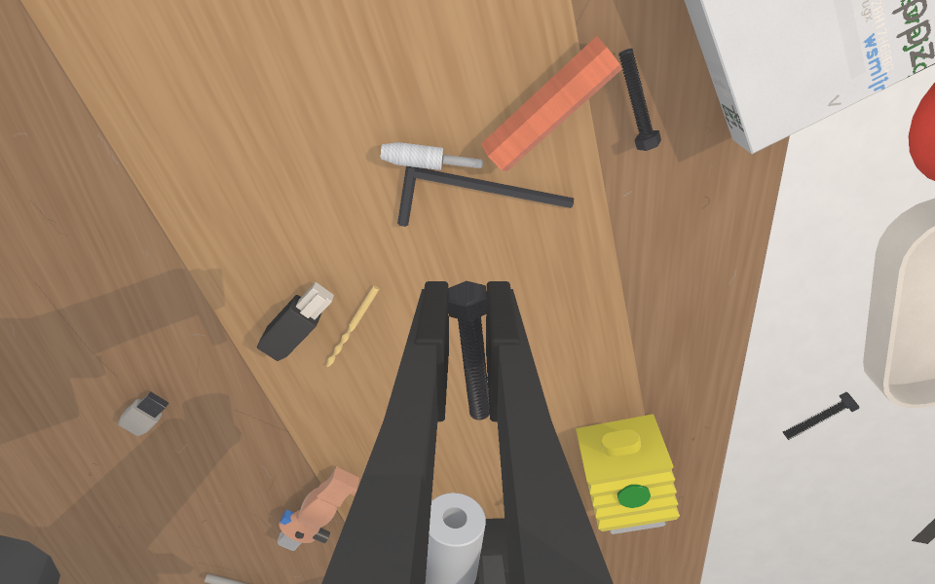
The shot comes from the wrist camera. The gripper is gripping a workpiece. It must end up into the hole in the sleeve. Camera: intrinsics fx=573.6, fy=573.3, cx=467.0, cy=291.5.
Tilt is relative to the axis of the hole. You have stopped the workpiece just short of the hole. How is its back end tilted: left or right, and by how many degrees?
Left, 10°
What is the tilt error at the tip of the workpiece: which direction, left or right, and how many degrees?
Right, 10°
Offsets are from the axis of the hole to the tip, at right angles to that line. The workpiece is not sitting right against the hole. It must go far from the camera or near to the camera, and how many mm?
Near to the camera, by 9 mm.
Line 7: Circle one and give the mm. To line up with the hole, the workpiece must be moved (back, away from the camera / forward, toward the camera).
Forward, toward the camera, 9 mm
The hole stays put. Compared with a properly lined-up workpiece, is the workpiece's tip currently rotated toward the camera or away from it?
The tip is rotated 4° away from the camera.
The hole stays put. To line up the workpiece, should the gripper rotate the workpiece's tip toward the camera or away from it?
Rotate the tip 4° toward the camera.
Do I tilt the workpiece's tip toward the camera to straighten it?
Yes.
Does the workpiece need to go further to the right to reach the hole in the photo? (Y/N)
N
